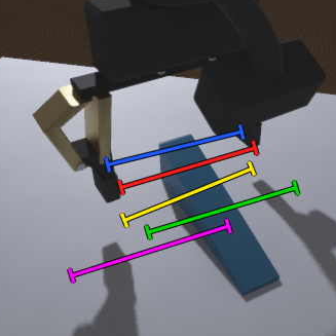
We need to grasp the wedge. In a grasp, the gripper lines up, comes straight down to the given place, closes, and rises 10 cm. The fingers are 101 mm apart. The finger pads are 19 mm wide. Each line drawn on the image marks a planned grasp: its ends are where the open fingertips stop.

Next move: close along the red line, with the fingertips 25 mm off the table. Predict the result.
It's held firmly, and lifts cleanly.
